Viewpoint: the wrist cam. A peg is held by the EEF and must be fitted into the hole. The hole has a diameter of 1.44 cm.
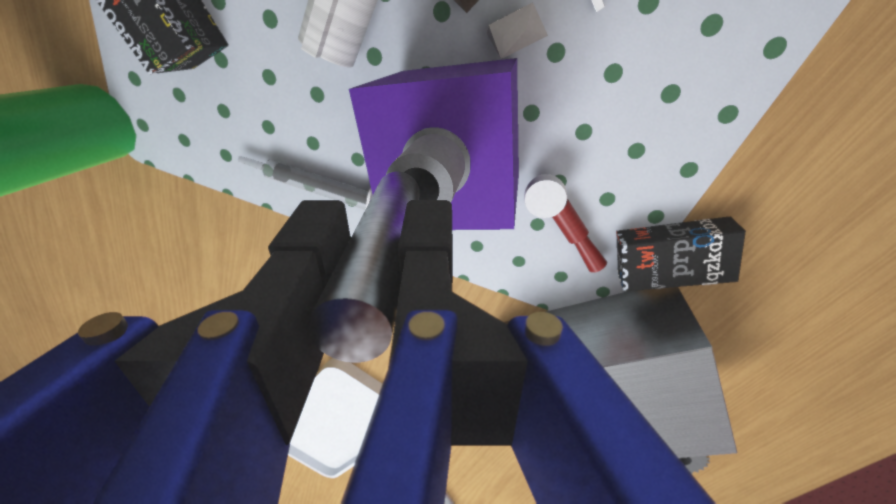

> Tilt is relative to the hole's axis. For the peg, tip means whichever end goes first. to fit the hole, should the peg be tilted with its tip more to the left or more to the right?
right
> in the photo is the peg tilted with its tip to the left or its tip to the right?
left
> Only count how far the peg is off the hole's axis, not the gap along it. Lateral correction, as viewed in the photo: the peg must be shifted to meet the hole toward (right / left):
Right
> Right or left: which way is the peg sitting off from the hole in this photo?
left
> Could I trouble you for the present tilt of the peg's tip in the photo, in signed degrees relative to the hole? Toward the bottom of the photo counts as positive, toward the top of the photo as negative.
+3°
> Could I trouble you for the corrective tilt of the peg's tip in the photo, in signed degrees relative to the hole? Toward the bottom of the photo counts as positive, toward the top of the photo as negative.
-3°
